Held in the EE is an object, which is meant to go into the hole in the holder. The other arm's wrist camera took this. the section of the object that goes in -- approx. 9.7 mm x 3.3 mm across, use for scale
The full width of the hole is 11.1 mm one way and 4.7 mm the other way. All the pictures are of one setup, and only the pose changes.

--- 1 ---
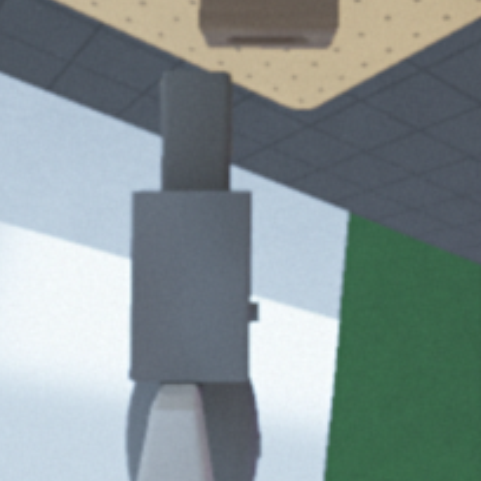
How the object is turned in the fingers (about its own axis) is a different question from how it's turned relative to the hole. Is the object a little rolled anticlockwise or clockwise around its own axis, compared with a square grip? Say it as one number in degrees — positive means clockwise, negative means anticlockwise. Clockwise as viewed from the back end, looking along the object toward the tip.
0.0
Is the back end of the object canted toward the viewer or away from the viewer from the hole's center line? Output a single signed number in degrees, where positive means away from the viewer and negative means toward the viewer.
0.0

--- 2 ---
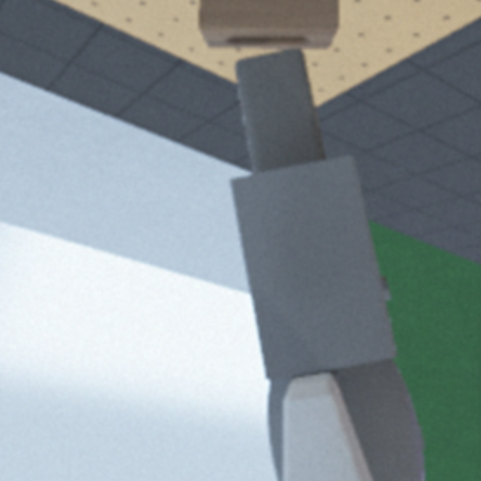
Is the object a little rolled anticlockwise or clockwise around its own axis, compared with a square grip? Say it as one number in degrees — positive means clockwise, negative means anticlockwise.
9.6
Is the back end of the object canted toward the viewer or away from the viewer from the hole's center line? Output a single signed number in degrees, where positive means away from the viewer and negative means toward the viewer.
-7.8

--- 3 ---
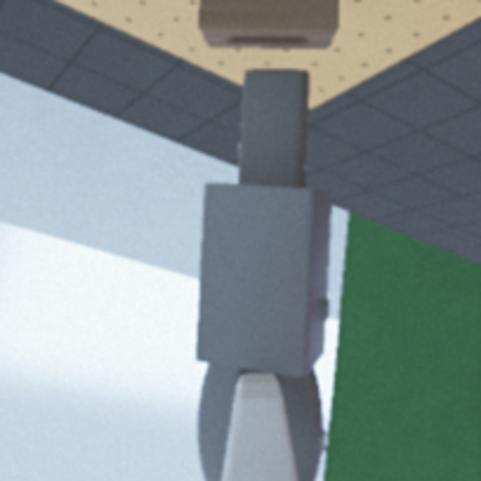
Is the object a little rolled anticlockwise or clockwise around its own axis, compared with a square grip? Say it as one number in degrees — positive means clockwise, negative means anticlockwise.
-20.8
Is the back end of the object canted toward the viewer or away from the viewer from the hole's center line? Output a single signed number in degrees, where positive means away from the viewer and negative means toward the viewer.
0.2

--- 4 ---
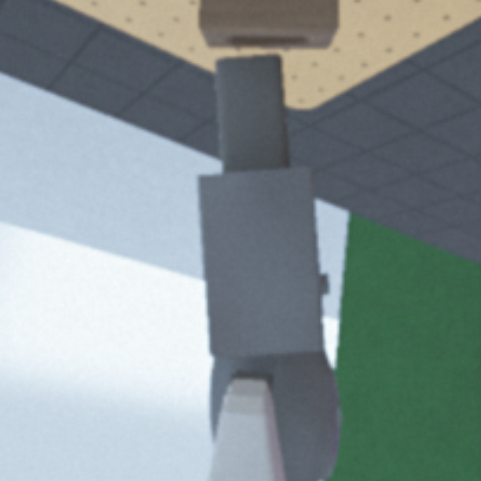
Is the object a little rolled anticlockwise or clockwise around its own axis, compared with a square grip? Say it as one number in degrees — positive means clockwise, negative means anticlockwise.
6.7
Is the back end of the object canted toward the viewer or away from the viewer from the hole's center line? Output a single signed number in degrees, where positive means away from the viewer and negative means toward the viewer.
-0.2

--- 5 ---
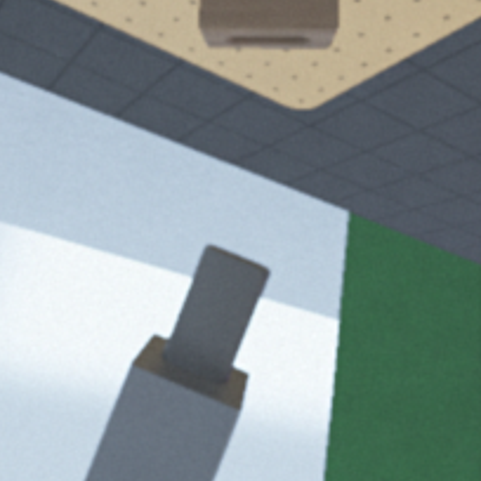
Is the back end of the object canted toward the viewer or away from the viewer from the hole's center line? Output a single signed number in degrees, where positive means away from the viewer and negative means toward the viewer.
5.4

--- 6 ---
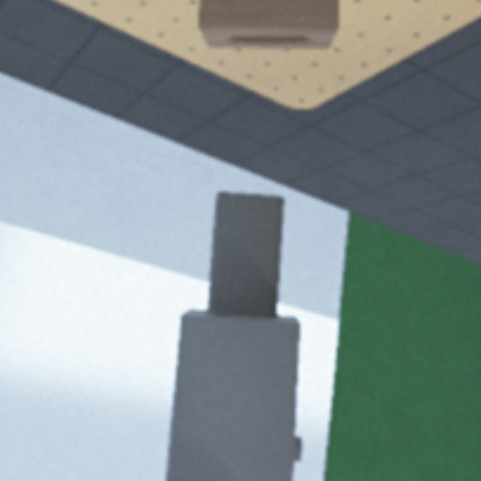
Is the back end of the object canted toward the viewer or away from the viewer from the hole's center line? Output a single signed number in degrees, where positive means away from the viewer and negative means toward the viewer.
-7.6

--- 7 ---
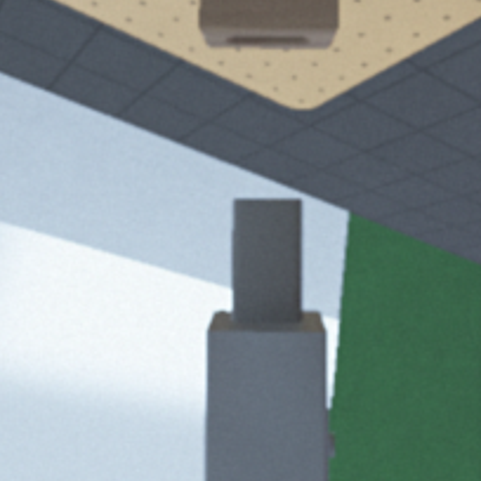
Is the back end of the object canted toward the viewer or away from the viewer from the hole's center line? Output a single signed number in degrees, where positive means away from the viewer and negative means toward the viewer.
0.0
